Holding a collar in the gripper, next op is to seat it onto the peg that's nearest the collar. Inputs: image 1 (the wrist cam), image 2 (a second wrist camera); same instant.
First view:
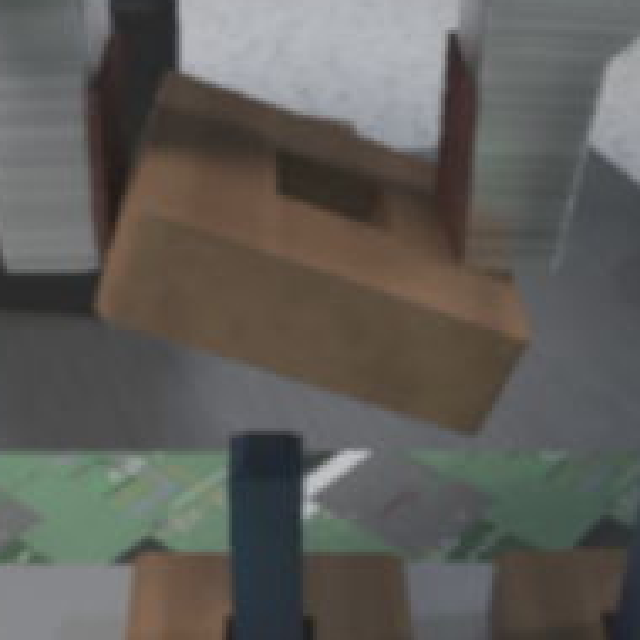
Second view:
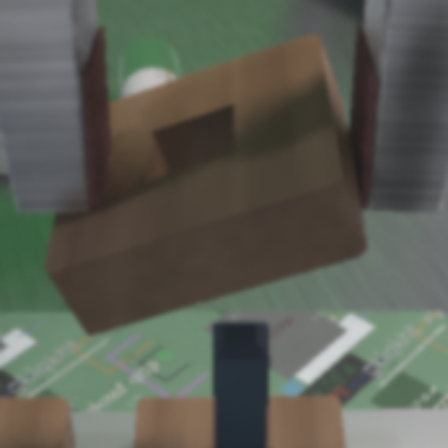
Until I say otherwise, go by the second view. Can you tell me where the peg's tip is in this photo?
(241, 331)
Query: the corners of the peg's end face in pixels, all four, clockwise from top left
(225, 321), (256, 321), (256, 342), (225, 342)
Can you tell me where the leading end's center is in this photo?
(221, 207)
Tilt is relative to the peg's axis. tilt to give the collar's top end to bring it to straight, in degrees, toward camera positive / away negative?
-1.8°
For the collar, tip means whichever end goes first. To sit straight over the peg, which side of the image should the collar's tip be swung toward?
Left
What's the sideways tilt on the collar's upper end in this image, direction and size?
Left, 20.8°
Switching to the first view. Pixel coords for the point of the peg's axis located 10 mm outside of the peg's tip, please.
(264, 361)
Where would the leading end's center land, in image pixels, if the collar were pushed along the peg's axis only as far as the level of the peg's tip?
(290, 451)
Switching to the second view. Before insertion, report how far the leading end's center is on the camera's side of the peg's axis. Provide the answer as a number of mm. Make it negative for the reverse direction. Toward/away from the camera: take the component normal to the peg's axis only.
-1
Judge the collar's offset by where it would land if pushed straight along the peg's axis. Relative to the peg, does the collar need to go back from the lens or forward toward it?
Forward toward the lens, 1 mm.
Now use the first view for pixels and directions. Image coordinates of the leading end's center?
(291, 284)
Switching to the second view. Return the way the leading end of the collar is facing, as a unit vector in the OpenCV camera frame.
[0.31, 0.64, 0.70]
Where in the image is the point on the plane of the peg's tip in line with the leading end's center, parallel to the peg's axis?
(222, 325)
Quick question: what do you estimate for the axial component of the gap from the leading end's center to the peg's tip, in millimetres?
20
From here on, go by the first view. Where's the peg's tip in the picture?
(265, 443)
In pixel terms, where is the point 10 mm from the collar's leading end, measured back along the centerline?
(331, 193)
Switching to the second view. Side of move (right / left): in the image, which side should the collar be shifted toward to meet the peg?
Right
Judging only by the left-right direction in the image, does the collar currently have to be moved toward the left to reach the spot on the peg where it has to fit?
No
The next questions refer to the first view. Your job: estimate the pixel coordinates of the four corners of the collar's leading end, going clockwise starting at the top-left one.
(133, 157), (438, 261), (481, 442), (92, 318)
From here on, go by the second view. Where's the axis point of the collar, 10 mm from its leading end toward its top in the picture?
(192, 144)
